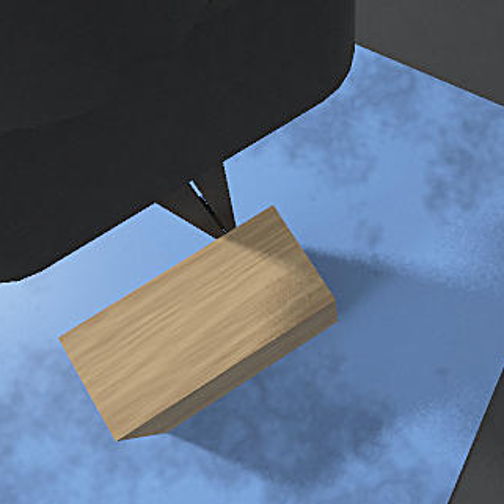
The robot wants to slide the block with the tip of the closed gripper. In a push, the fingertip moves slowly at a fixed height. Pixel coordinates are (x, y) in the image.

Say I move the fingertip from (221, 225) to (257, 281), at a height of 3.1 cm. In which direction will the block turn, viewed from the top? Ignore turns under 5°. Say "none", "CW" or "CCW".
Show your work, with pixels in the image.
In the image, it goes mostly down.
The center of mass is at (215, 328).
The push's line passes right of the center of mass.
Pushing down, right of the center of mass, turns it clockwise.
Answer: CW
